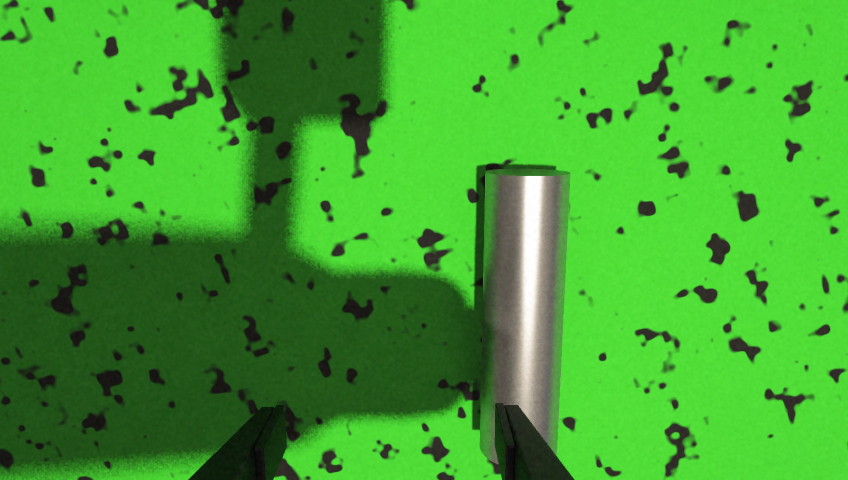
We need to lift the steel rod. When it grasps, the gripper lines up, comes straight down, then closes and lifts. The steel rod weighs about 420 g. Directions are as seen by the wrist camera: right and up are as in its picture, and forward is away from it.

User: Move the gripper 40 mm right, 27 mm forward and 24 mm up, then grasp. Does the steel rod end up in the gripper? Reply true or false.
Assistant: false
